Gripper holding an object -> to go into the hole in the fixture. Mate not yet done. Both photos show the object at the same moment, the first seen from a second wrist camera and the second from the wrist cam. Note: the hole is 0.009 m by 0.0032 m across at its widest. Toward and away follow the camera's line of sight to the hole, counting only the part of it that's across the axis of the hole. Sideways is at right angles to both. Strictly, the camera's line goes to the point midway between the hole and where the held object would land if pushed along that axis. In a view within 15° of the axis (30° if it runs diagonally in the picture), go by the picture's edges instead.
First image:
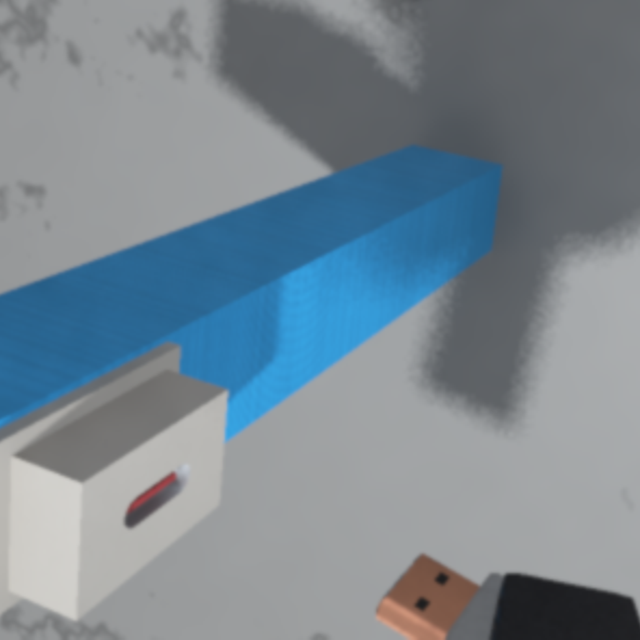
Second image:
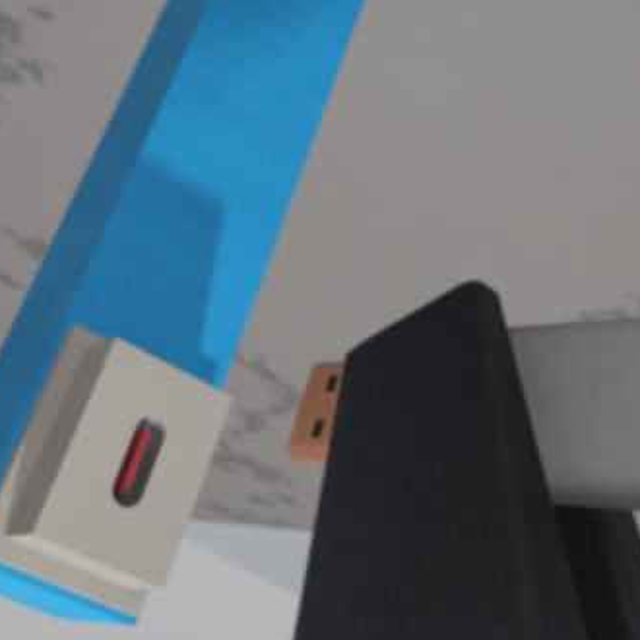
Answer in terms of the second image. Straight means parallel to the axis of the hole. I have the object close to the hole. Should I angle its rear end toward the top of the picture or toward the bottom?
Top

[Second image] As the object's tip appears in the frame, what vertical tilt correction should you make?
Tip tilted down

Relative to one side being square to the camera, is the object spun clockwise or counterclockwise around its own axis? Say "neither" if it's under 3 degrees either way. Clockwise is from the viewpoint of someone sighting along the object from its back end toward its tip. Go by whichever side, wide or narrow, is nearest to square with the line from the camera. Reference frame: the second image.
clockwise

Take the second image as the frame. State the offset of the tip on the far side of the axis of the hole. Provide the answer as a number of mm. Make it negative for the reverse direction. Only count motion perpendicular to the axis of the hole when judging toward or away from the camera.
3.5

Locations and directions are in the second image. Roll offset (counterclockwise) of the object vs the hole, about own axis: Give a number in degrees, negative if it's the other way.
2.5

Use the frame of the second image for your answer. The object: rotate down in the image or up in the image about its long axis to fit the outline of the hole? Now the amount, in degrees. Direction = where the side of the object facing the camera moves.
2.5 degrees up

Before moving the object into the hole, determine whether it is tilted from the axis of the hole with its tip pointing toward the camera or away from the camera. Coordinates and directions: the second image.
toward
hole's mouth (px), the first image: [158, 495]
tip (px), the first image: [399, 584]
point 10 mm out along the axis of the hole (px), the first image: [244, 528]
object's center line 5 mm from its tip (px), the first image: [444, 611]
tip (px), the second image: [309, 412]
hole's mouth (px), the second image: [139, 461]
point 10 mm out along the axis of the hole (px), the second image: [186, 452]
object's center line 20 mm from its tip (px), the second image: [500, 412]
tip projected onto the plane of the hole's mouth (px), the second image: [170, 441]
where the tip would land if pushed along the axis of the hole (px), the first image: [178, 500]
